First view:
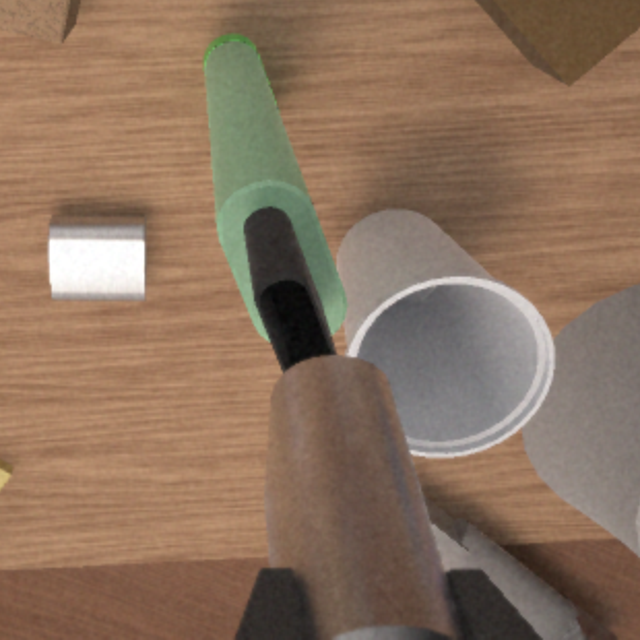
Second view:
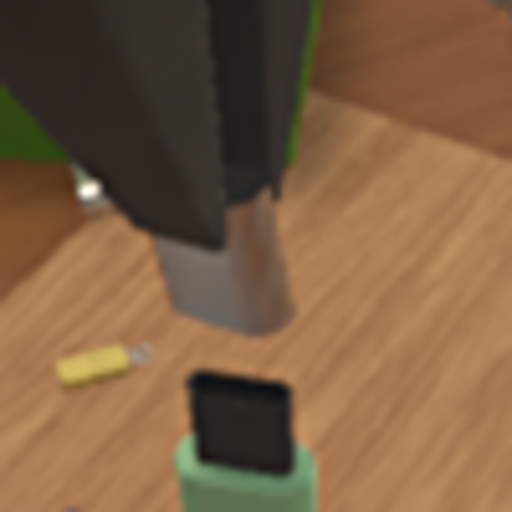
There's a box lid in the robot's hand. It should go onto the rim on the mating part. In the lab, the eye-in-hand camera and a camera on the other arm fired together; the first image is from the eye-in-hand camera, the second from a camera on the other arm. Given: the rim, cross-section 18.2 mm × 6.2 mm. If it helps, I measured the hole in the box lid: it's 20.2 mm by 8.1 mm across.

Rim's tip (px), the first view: (301, 343)
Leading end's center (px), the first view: (324, 447)
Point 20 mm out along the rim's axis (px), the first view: (330, 466)
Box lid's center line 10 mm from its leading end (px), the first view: (342, 547)
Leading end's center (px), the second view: (232, 308)
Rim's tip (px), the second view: (239, 387)
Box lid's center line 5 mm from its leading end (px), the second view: (225, 282)
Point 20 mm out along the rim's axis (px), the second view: (232, 295)
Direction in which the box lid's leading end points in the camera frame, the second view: [0.12, 0.68, 0.72]
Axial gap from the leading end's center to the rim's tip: 0.017 m
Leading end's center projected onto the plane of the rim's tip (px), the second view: (238, 386)
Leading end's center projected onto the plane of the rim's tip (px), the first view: (300, 344)
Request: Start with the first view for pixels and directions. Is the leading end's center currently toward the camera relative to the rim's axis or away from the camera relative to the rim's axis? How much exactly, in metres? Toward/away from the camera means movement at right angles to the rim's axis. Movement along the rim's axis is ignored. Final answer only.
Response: 0.000 m
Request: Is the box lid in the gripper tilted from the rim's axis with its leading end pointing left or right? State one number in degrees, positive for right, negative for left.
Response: 2
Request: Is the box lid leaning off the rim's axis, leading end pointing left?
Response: No
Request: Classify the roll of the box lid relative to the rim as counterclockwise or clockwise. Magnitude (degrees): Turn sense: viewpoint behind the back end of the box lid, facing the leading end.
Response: Clockwise, 21 degrees
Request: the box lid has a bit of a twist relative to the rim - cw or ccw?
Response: cw
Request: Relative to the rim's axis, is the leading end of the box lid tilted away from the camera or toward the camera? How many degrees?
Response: Toward, 10 degrees
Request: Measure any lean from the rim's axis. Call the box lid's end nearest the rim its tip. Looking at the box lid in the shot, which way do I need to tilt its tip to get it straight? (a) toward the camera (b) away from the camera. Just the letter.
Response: b
